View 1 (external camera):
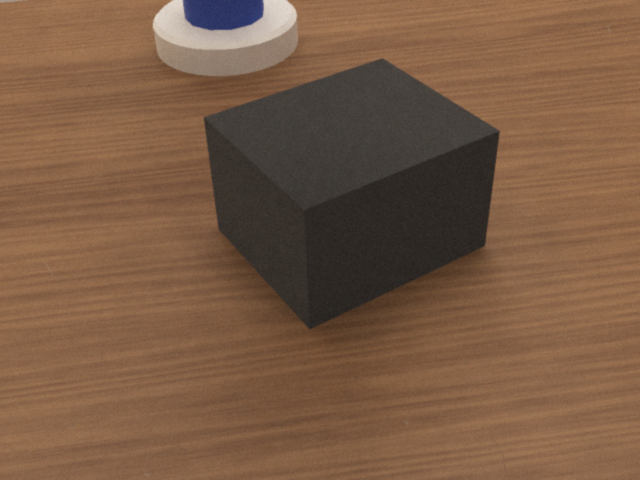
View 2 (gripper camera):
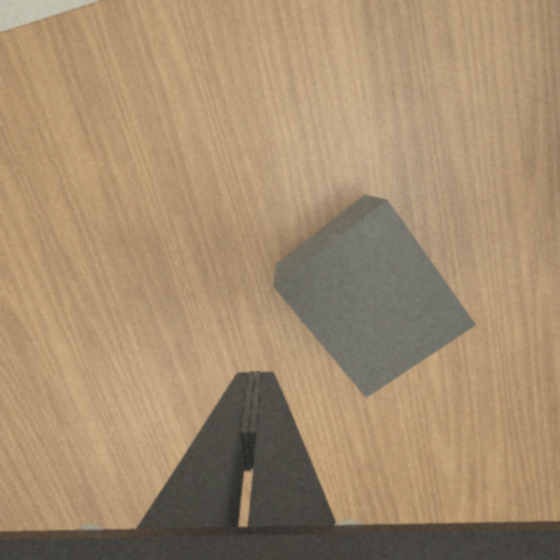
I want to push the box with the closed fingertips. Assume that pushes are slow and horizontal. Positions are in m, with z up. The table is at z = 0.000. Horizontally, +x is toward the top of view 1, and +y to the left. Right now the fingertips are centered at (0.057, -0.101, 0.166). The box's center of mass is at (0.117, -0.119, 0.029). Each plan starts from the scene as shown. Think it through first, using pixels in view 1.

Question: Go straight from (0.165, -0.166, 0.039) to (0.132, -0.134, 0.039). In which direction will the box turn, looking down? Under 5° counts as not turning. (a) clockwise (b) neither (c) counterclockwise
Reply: Center of mass: (348, 183)
Path: (448, 103) to (383, 142)
The line of the push goes through the center of mass.
That leaves almost no lever to turn it.
Answer: b

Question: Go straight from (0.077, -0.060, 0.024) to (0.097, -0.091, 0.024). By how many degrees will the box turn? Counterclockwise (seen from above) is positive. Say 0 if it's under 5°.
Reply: Center of mass: (348, 183)
Path: (201, 255) to (281, 223)
Looking along the push, its line passes 0.001 m right of the center of mass.
That leaves almost no lever to turn it.
Answer: 0
